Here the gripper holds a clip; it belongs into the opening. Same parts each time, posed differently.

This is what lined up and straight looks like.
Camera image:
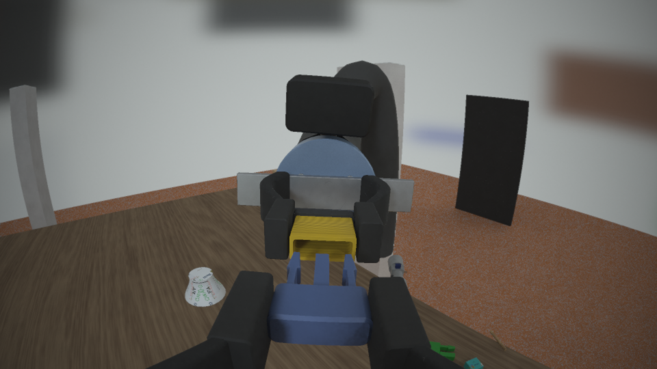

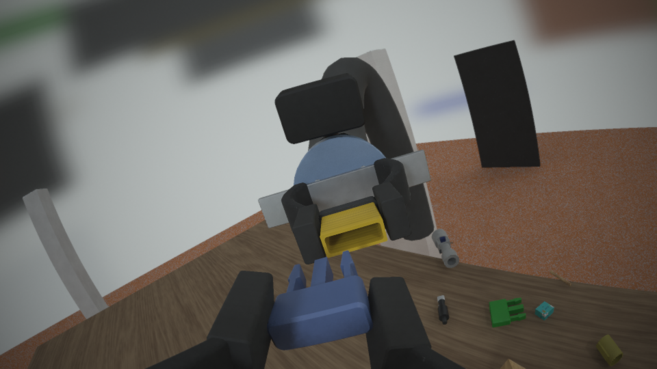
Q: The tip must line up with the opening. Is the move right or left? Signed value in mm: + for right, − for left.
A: 13
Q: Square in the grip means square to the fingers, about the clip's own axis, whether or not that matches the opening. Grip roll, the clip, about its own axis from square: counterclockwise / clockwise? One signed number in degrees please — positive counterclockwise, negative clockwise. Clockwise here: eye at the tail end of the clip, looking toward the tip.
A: 20.3
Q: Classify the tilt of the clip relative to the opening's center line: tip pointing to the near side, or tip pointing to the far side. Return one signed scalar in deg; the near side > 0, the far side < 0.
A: -3.2
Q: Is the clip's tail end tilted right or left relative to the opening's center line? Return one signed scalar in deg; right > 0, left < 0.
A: -0.7

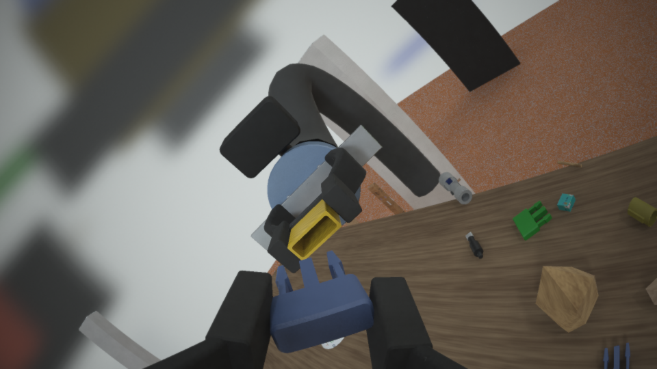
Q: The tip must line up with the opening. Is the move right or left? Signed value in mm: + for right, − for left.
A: 3
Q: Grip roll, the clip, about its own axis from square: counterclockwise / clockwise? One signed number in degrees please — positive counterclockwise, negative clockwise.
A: 17.3
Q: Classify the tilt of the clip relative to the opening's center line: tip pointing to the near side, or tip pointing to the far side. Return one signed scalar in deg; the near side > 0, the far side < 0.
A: -3.9
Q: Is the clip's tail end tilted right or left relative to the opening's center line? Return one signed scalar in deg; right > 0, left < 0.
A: 7.4

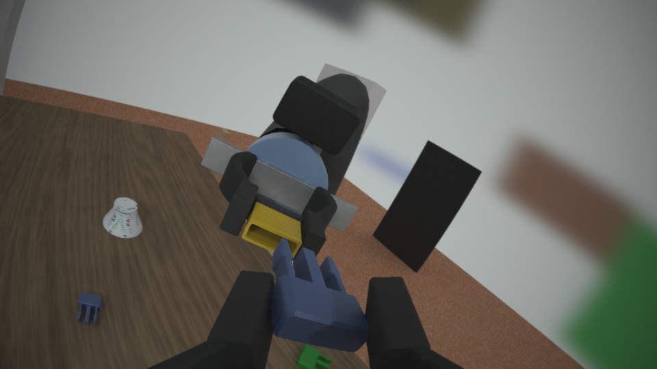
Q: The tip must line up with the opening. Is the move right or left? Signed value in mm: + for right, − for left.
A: -14
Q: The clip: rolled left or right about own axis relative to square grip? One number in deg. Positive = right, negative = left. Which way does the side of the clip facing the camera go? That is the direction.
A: 29.2
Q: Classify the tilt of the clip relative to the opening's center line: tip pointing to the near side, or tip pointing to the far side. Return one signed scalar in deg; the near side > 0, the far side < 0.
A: 2.7
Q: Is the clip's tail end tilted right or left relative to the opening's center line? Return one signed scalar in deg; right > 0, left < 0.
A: 7.3

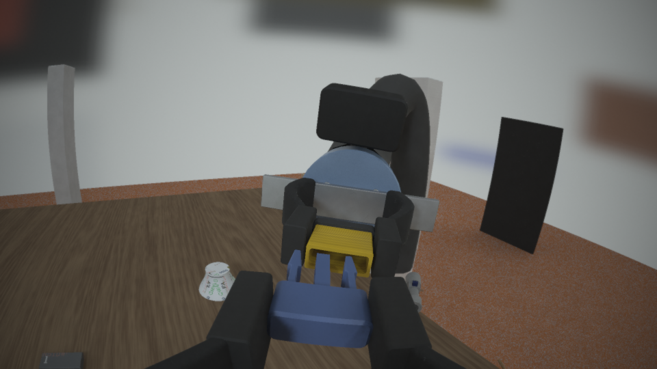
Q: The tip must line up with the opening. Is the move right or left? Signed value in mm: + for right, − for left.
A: 6
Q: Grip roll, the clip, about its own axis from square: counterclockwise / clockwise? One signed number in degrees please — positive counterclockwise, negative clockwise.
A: -5.4
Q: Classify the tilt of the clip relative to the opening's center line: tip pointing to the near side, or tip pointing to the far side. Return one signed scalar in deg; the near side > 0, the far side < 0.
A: 0.4
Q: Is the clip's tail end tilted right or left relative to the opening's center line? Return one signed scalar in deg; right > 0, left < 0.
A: 6.9

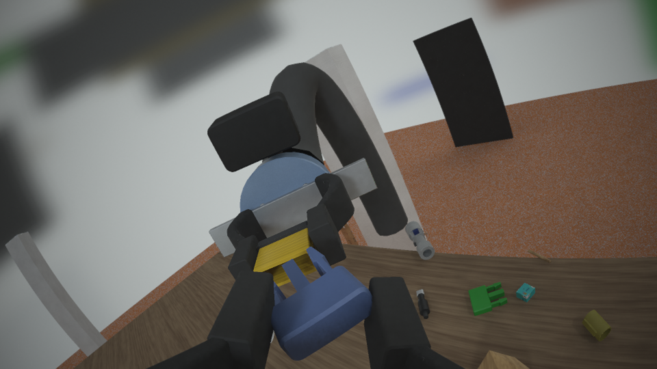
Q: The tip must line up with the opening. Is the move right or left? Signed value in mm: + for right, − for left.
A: -2
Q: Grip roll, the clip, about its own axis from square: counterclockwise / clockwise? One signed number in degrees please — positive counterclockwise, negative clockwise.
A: 29.9
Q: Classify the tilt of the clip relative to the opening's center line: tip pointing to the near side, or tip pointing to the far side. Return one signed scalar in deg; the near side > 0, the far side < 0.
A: -5.6
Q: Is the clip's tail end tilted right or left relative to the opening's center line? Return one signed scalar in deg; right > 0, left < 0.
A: 15.7

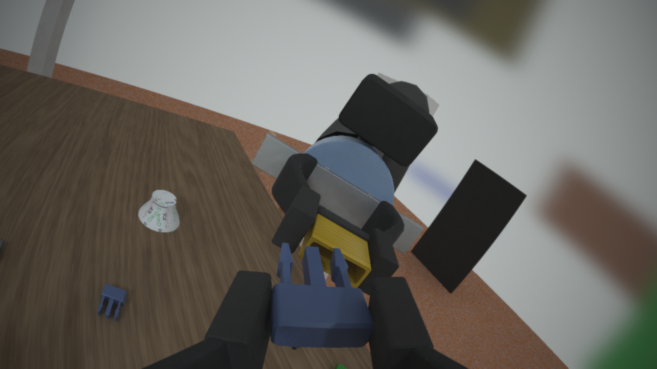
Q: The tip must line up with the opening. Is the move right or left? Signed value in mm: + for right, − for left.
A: 10
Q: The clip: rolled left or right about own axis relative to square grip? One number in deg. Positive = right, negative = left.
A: 9.7
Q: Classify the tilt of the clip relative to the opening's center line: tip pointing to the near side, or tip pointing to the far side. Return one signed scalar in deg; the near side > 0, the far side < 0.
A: 5.6
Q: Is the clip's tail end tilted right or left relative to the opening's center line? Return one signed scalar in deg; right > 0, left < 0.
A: 12.2

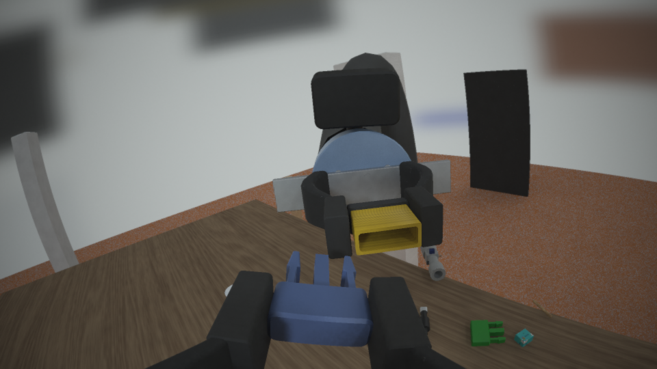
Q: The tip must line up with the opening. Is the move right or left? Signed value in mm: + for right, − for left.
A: 28
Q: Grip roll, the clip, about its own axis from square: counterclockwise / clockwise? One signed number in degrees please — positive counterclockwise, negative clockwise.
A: -3.8
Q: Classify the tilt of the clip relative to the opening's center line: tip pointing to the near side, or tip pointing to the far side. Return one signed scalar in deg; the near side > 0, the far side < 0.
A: -0.4
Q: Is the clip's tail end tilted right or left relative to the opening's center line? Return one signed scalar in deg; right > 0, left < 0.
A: 0.9
